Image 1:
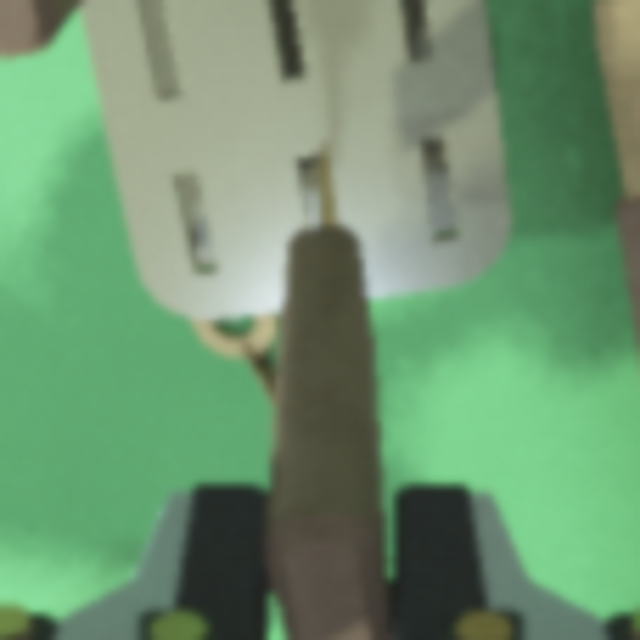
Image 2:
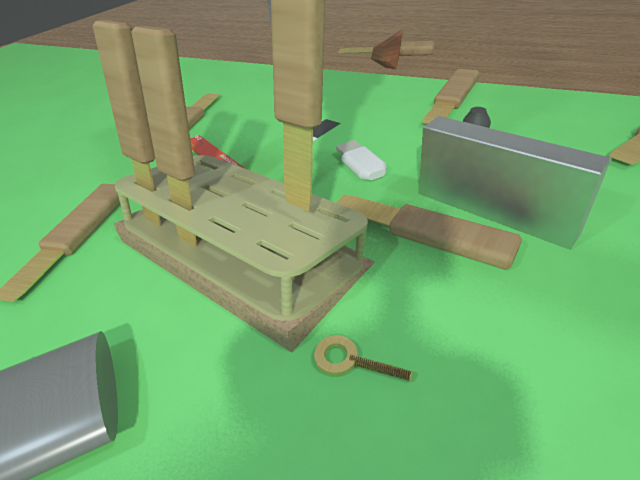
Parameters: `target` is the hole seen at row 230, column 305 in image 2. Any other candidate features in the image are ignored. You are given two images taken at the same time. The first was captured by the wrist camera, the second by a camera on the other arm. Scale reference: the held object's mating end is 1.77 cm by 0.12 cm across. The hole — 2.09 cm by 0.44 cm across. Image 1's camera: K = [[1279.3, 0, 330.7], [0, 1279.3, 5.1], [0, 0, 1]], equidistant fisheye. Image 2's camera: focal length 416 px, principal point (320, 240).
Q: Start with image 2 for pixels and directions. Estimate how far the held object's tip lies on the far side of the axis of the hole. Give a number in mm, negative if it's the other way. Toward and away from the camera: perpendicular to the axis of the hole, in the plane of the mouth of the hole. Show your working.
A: Image 2: tip at (297, 206), hole at (305, 230)
Image 1: tip at (331, 181), hole at (317, 207)
Let g be the gap along the axis, d the offset away from image 2's camera, and s the offset to the right in image 2
s ≈ -4.0 mm
In image 2 it looks 12.3 mm out along the axis: 0.86 g + 0.51 d + 0.01 s = 12.3
In image 1 it looks -4.8 mm out along the axis: 0.4 g - 0.71 d + 0.57 s = -4.8
Solving: g = 9.2 mm, d = 8.7 mm
So: 8.7
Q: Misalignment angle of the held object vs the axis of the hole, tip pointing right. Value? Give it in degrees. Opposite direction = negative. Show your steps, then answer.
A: Tip at (297, 206)
50 mm back along its center line: (297, 107)
If it were straight, that would be at (297, 107)
The difference has a component of 0.0 px right
At about 2.22 px/mm, that's 0.0 / 2.22 = 0.0 mm
Its tail end leans asin(0.0 / 50) = 0° that way
So: 0
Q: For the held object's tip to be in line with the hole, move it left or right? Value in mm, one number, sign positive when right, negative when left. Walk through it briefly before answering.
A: Tip at (297, 206), hole at (305, 230)
Gap along the axis ≈ 9.1 mm
Pushed straight in, it lands at (297, 222)
Its miss has a component of 7.7 px left
Scale that way ≈ 1.93 px/mm
Offset = 7.7 / 1.93 = 4.0 mm
So: 4.0
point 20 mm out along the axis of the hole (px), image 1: (316, 254)
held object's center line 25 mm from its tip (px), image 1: (331, 241)
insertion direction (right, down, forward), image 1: [0.00, -0.25, 0.97]
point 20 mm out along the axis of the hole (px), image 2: (305, 194)
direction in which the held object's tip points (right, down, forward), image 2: [-0.03, 0.85, 0.53]
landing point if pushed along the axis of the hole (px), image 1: (331, 162)
